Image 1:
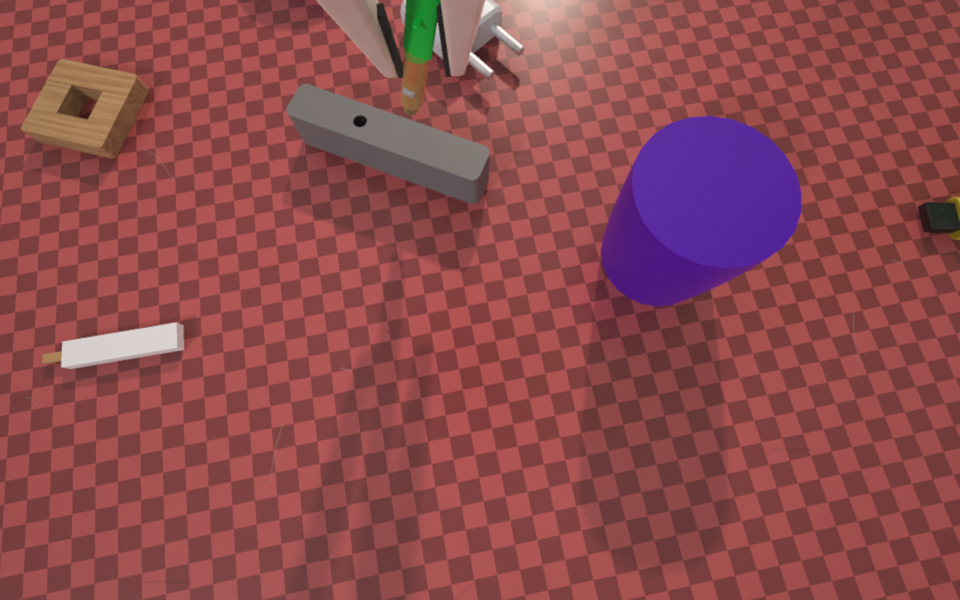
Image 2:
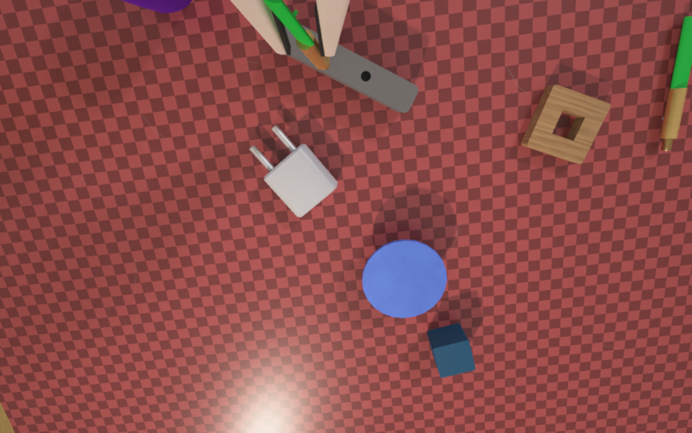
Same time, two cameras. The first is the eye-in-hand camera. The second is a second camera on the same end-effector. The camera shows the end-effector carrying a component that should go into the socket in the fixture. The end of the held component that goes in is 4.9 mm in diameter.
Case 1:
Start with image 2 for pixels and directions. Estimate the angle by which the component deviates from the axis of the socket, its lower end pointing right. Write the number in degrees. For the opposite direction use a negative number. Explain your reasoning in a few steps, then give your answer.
Lower end at x=325, y=65
50 mm back along its center line: x=294, y=27
If it were straight, that would be at x=317, y=49
The difference has a component of 23.1 px left
At about 2.54 px/mm, that's 23.1 / 2.54 = 9.1 mm
Its back end leans asin(9.1 / 50) = 10° that way, so its lower end points right
Final answer: 10
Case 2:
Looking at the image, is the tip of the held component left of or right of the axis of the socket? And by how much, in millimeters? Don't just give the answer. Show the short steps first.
Lower end at x=325, y=65, socket at x=365, y=76
Gap along the axis ≈ 10.9 mm
Pushed straight in, it lands at x=326, y=68
Its miss has a component of 39.1 px left
Scale that way ≈ 1.79 px/mm
Offset = 39.1 / 1.79 = 21.8 mm
Final answer: Left, 21.8 mm
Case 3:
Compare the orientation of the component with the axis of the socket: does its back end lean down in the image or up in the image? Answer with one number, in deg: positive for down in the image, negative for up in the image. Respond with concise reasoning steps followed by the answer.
Lower end at x=325, y=65
50 mm back along its center line: x=294, y=27
If it were straight, that would be at x=317, y=49
The difference has a component of 23.1 px up in the image
At about 2.79 px/mm, that's 23.1 / 2.79 = 8.3 mm
Its back end leans asin(8.3 / 50) = 10° that way, so its lower end points down in the image
Final answer: -10
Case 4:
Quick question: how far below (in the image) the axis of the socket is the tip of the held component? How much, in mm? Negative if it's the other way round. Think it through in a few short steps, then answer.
Lower end at x=325, y=65, socket at x=365, y=76
Gap along the axis ≈ 10.9 mm
Pushed straight in, it lands at x=326, y=68
Its miss has a component of 8.2 px up in the image
Scale that way ≈ 1.92 px/mm
Offset = 8.2 / 1.92 = 4.3 mm
Final answer: -4.3
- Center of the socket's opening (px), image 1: x=360, y=121
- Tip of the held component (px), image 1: x=410, y=109
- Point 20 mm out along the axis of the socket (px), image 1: x=347, y=87
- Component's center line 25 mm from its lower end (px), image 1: x=415, y=72
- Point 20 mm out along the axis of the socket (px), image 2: x=367, y=72
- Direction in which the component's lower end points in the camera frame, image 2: [0.19, -0.11, 0.98]
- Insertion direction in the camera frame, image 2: [0.01, -0.28, 0.96]
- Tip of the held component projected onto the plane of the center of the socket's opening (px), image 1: x=414, y=126
